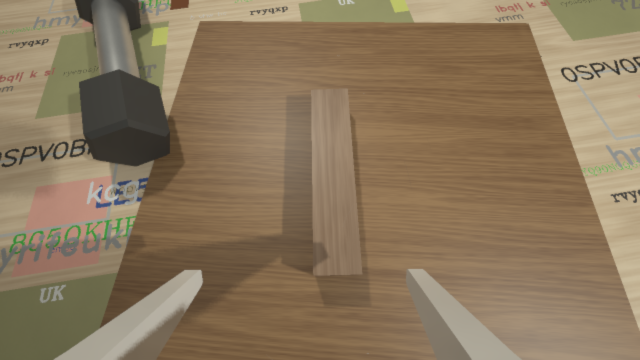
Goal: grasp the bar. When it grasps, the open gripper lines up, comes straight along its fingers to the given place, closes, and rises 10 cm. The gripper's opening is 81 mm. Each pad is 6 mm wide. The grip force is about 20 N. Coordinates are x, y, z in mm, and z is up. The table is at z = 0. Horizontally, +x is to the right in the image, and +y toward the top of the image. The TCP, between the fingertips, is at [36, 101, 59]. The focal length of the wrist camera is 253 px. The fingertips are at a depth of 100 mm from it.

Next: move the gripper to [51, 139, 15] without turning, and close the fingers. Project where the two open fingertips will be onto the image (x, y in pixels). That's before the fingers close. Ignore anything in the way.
[268, 210] and [401, 208]

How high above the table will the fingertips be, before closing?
15 mm

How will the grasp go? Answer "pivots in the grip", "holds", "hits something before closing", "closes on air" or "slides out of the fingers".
holds

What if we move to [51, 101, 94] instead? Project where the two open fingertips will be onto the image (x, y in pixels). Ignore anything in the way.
[195, 273] and [500, 272]

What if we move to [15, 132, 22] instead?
[205, 219] and [344, 217]

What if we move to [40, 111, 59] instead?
[214, 248] and [411, 247]

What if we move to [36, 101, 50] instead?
[211, 276] and [400, 275]

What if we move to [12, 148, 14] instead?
[210, 197] and [337, 196]

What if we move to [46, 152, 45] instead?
[249, 171] and [404, 169]
